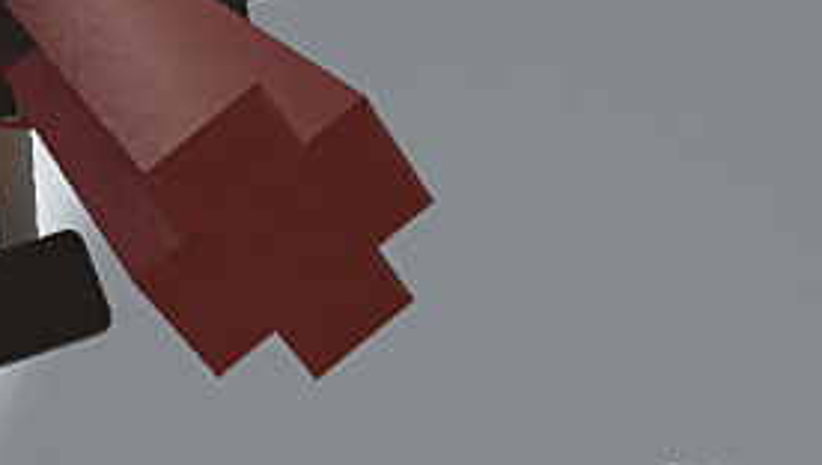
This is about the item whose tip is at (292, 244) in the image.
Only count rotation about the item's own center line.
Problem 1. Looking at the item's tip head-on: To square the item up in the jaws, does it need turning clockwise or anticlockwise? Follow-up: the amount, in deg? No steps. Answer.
23° clockwise
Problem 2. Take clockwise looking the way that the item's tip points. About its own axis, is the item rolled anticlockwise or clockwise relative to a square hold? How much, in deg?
23° clockwise
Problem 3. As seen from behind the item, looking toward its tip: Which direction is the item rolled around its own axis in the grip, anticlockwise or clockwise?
Clockwise
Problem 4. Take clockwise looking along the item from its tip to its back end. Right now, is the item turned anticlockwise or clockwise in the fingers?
Anticlockwise
